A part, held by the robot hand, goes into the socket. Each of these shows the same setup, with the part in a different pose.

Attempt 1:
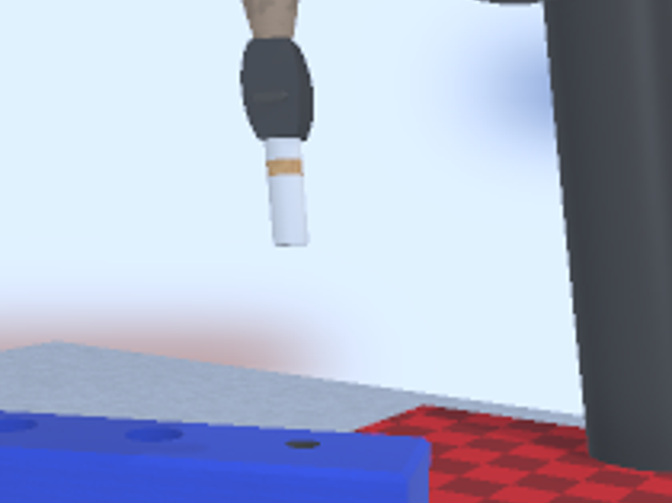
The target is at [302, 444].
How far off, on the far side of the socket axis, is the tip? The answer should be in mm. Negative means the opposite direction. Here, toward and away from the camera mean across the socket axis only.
0.7

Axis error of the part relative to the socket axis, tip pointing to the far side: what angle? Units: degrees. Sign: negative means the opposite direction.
-9

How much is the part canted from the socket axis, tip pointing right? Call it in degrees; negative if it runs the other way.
4
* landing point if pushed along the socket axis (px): [293, 442]

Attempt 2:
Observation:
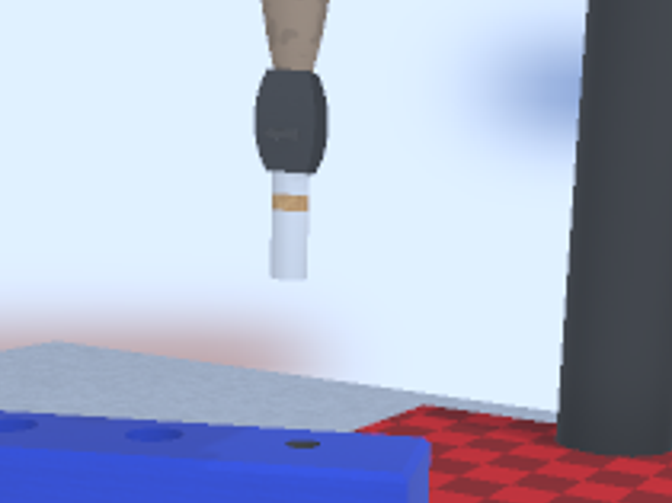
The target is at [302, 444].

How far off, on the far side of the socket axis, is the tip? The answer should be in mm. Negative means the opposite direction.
-3.7

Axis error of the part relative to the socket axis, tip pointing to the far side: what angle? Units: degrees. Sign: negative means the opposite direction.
-1

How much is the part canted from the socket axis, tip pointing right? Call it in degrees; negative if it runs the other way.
-2
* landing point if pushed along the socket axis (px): [291, 450]

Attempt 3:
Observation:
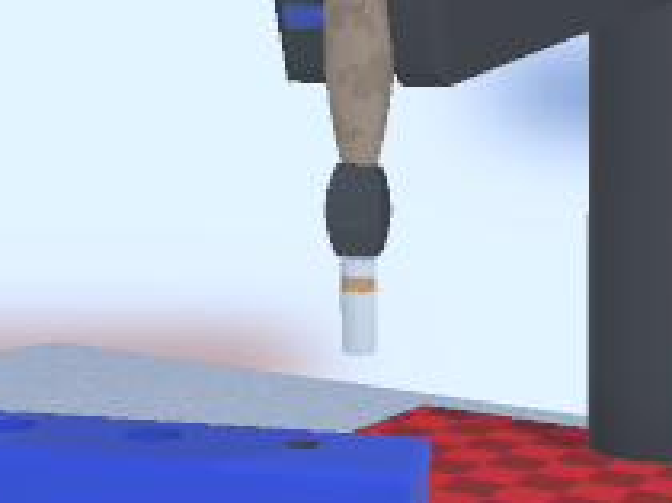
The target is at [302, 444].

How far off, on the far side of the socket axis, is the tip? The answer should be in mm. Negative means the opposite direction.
3.6

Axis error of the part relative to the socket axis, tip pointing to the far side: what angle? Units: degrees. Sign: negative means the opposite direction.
-1

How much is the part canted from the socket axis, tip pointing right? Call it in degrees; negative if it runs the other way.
0
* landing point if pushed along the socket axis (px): [357, 438]

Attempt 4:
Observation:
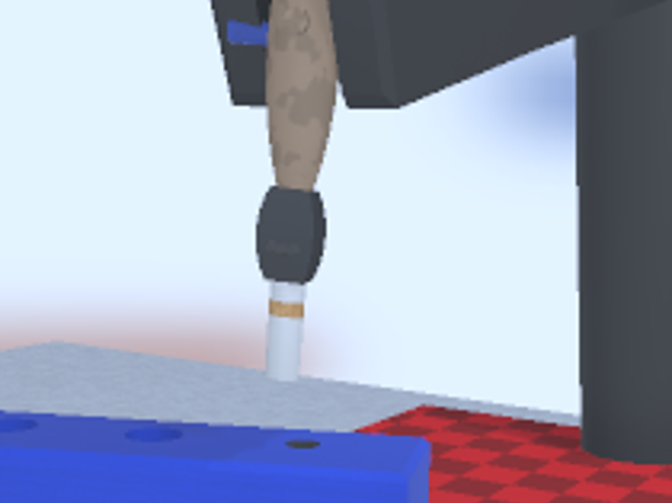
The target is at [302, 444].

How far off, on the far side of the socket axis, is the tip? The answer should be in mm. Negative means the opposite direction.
0.4

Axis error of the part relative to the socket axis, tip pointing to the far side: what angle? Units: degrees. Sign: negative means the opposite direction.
0

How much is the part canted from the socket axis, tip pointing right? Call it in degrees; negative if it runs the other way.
-5
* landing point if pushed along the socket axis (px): [282, 443]

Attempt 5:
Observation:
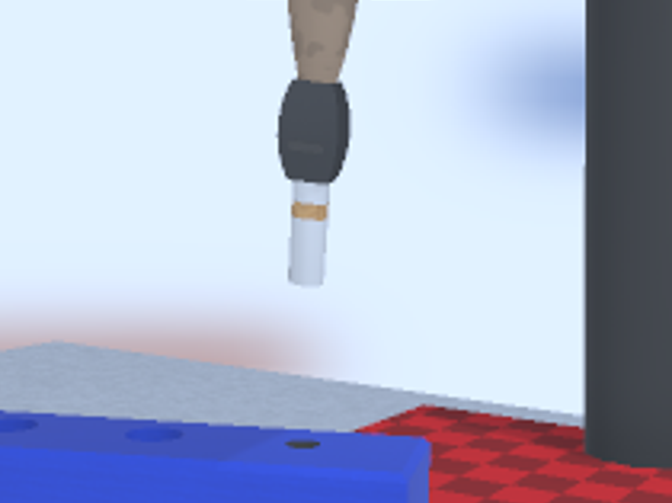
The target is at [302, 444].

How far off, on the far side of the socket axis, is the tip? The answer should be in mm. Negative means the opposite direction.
-0.8

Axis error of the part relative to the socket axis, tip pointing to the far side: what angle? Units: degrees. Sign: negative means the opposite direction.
5

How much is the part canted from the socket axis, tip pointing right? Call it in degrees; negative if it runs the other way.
-4
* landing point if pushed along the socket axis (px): [307, 445]
